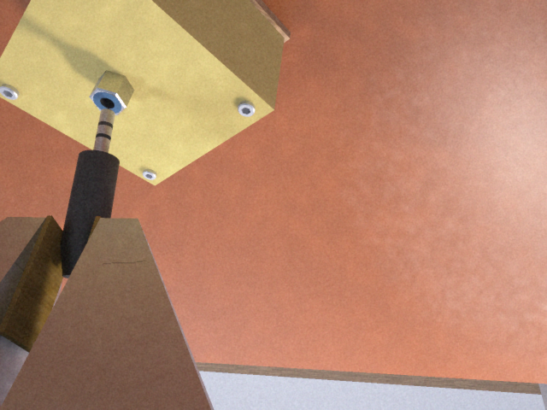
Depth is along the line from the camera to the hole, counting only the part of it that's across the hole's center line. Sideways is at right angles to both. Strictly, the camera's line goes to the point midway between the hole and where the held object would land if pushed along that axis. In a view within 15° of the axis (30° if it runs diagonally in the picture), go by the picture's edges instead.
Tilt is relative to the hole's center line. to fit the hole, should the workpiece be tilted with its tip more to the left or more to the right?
right

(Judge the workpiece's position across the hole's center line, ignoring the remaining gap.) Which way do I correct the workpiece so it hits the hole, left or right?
left

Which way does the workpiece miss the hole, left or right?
right

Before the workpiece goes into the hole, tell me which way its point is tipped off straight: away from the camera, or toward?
Toward
